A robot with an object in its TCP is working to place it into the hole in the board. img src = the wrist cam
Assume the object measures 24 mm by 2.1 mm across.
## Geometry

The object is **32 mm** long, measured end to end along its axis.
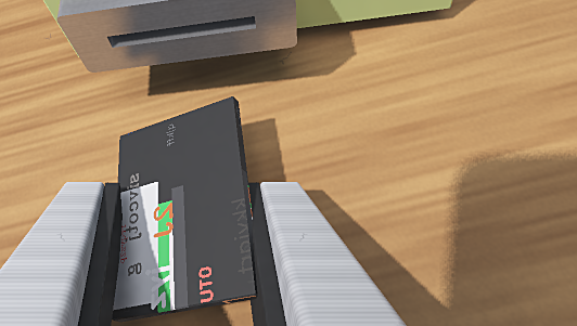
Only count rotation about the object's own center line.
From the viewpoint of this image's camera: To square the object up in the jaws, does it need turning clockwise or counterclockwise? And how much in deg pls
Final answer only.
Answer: 32 degrees clockwise
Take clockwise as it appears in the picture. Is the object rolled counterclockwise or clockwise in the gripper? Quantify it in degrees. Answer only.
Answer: 32 degrees counterclockwise
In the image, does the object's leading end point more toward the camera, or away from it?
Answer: Away
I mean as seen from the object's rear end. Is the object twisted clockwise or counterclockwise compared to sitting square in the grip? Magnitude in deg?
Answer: 32 degrees counterclockwise
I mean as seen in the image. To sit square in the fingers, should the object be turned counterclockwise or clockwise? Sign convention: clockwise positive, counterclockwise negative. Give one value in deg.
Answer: +32
